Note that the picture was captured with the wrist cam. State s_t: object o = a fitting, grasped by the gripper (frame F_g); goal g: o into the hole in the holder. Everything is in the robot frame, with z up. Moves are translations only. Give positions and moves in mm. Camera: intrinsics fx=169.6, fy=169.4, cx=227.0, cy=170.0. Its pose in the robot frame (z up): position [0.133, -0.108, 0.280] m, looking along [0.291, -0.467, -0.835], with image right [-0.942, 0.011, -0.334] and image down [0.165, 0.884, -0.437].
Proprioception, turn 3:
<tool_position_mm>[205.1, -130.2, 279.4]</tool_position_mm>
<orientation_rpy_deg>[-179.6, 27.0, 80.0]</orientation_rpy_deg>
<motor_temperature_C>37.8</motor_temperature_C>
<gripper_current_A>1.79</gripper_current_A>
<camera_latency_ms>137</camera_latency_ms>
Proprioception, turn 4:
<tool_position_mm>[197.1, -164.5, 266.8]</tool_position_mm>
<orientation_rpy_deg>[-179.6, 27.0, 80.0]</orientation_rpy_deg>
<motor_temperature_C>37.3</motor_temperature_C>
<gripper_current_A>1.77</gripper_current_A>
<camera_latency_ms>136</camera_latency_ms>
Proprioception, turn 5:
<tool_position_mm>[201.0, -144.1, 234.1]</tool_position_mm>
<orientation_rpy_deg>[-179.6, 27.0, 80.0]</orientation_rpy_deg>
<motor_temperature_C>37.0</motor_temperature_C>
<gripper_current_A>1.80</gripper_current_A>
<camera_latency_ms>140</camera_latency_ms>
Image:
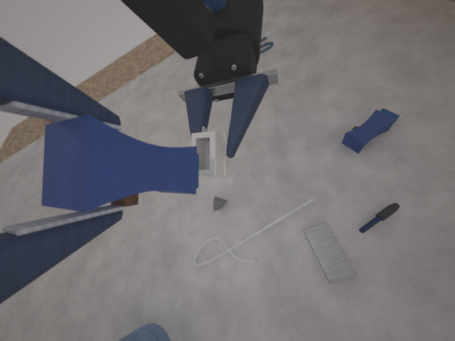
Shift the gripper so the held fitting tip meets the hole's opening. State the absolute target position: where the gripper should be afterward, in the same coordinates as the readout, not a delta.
[195.2, -160.2, 230.5]
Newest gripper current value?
1.80 A
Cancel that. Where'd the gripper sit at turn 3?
[205.1, -130.2, 279.4]
